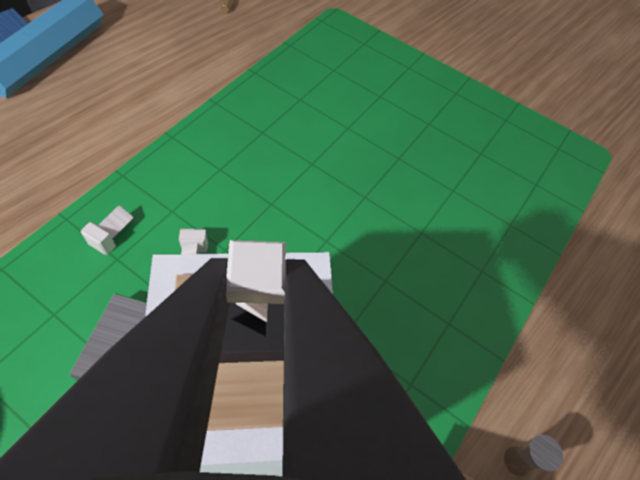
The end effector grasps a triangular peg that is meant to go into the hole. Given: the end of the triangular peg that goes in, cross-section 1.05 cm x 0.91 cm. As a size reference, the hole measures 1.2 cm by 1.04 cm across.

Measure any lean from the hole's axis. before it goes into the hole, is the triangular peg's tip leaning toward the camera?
no
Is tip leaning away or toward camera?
away
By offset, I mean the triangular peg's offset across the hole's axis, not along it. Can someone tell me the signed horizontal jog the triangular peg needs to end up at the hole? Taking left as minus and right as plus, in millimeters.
-0.8 mm
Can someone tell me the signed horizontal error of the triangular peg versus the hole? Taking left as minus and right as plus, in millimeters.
+0.8 mm
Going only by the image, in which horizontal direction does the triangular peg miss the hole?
Rightward
